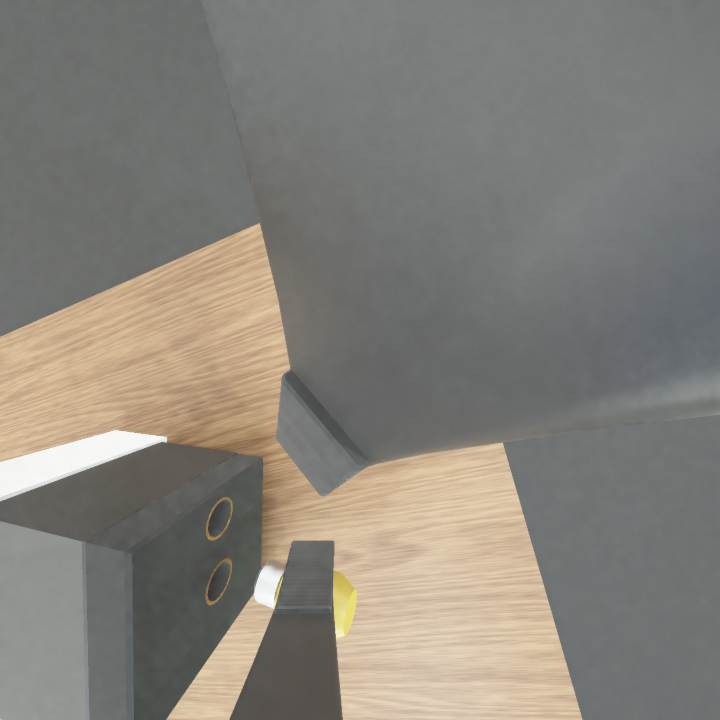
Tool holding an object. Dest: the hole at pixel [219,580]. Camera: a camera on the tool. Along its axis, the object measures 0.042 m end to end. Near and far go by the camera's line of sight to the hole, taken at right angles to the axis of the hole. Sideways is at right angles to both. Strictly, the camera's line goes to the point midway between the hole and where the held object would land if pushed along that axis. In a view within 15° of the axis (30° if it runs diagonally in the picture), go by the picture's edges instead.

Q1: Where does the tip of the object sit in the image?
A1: (262, 578)

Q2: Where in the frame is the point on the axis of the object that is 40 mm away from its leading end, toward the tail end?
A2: (346, 610)

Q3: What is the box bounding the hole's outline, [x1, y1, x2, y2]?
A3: [207, 561, 230, 601]

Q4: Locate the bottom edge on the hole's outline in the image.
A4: (211, 601)

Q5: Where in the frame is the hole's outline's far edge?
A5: (227, 582)

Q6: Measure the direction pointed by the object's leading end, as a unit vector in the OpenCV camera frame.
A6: [-0.94, -0.06, 0.33]

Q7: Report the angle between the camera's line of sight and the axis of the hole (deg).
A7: 61°

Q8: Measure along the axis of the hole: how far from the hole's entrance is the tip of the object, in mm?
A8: 26.8 mm

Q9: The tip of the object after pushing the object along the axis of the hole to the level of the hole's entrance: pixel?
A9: (209, 565)

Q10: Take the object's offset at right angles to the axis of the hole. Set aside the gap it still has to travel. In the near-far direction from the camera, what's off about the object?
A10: It's too near the camera.

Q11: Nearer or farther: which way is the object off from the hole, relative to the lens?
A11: Nearer

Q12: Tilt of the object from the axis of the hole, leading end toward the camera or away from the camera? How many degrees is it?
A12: away, 5°

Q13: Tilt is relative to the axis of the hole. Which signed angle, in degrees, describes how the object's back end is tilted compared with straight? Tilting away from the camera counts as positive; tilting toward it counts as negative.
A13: -5°

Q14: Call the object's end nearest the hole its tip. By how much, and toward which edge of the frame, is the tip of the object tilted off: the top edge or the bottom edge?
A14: 5° toward the top edge

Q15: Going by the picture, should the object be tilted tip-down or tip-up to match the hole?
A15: tip-down

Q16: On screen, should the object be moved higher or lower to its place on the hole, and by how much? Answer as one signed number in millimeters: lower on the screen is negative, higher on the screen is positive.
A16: -4.4 mm

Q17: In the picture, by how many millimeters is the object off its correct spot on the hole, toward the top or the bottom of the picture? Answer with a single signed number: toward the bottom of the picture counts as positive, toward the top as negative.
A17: -4.4 mm
